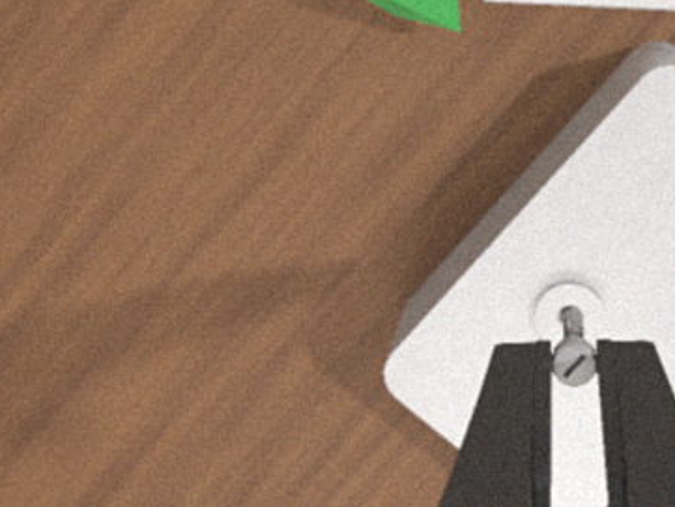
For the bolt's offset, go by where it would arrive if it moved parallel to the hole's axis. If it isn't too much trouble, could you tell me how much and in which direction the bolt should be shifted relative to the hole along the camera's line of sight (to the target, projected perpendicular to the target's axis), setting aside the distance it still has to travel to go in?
11.3 mm away from the camera

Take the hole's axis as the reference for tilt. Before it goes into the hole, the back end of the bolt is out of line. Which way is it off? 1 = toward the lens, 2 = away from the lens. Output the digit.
1

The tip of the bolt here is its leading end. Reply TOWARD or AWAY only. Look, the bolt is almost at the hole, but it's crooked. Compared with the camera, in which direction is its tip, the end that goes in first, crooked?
AWAY

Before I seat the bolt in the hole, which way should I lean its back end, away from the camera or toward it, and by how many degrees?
Away from the camera, by 4 degrees.
